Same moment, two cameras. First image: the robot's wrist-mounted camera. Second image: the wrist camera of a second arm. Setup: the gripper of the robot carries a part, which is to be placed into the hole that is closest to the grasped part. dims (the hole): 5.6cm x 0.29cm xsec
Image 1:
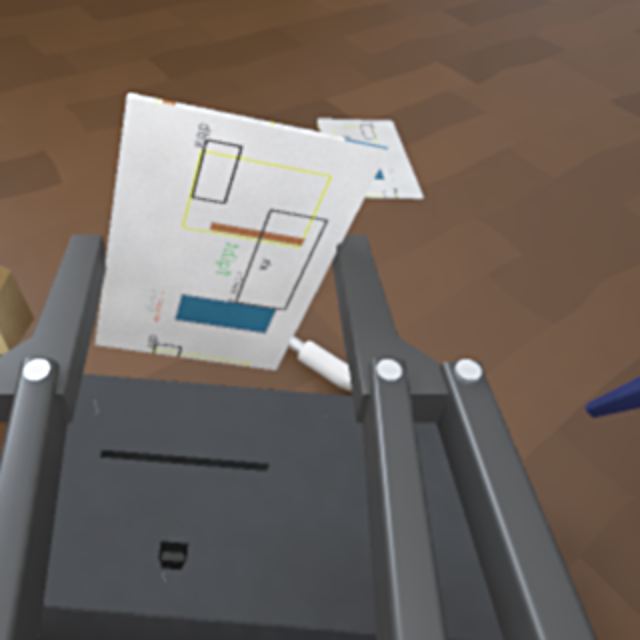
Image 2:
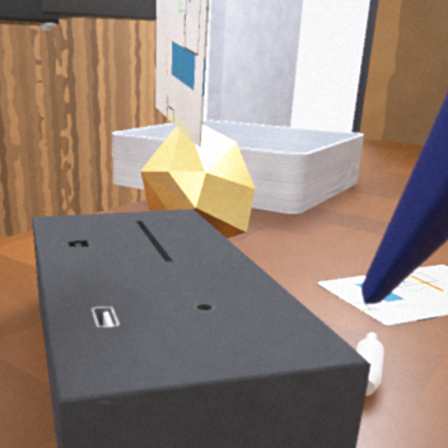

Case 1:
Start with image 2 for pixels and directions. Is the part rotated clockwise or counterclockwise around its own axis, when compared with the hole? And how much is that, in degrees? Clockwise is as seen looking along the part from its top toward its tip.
counterclockwise, 3°

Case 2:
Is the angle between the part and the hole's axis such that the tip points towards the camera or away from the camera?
away

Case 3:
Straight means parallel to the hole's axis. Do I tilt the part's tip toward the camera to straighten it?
Yes.

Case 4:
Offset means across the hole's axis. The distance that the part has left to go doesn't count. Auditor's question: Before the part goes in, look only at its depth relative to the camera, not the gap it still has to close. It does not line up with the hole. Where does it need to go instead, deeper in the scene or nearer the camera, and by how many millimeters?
Nearer the camera, 3.0 mm

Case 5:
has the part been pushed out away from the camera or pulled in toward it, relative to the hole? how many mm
pushed out away from the camera, 3.0 mm

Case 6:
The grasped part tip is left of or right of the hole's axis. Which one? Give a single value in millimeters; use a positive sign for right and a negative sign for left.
+9.0

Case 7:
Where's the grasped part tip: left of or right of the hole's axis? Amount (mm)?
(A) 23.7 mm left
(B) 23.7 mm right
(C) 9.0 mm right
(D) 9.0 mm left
C
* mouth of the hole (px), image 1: (184, 460)
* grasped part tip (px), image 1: (187, 356)
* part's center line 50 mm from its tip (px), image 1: (224, 242)
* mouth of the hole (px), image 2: (152, 239)
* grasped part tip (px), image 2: (176, 125)
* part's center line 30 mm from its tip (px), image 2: (178, 40)
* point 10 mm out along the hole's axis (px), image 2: (152, 215)
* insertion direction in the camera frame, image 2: [-0.01, 0.91, 0.41]
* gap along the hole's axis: 44.4 mm
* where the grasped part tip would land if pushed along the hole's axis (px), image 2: (174, 237)
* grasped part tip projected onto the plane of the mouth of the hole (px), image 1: (185, 434)

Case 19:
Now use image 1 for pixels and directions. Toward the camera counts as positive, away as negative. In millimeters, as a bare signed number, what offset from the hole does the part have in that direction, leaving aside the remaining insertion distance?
-9.5

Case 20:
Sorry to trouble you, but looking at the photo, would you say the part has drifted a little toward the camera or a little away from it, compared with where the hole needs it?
away
